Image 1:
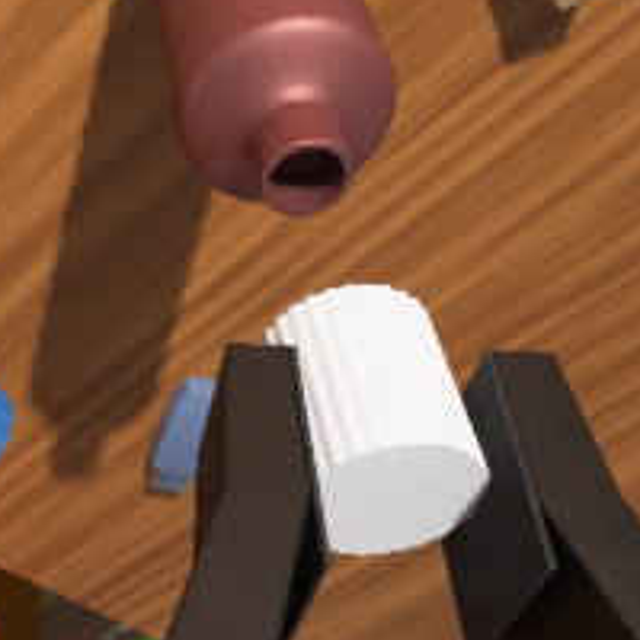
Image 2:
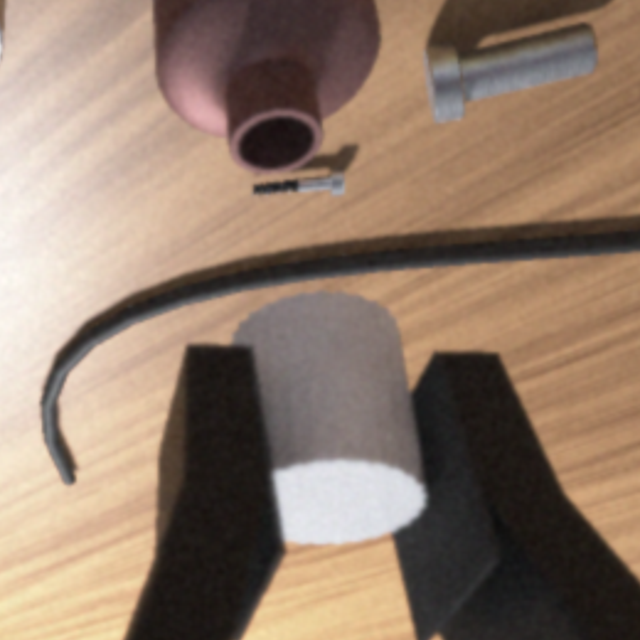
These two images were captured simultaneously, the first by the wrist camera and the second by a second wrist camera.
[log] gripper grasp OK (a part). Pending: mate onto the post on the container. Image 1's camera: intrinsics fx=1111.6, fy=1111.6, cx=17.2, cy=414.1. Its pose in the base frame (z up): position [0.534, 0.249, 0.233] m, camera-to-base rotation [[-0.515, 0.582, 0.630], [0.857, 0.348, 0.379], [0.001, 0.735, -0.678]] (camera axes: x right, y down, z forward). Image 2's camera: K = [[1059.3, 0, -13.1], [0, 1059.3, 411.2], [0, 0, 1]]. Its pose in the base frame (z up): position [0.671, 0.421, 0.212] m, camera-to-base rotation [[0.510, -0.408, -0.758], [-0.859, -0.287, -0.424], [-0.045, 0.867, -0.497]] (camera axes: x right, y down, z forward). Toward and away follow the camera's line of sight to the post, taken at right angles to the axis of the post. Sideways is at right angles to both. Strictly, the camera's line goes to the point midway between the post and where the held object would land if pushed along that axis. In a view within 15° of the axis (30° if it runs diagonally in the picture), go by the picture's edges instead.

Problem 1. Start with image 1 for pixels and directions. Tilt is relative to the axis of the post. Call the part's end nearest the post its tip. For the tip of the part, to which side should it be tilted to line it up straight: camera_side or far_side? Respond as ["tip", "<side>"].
["tip", "far_side"]

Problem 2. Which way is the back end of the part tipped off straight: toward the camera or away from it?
The back end is tipped away from the camera.
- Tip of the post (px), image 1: [306, 180]
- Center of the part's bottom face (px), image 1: [342, 346]
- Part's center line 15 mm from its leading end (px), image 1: [372, 443]
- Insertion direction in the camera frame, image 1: [0.00, -0.74, 0.68]
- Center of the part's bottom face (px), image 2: [313, 342]
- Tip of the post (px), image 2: [275, 143]
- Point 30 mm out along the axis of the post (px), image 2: [296, 316]
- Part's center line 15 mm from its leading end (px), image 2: [323, 443]
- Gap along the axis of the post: 33.9 mm
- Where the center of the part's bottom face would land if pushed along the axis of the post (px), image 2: [287, 143]
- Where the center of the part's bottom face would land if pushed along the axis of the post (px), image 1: [295, 180]
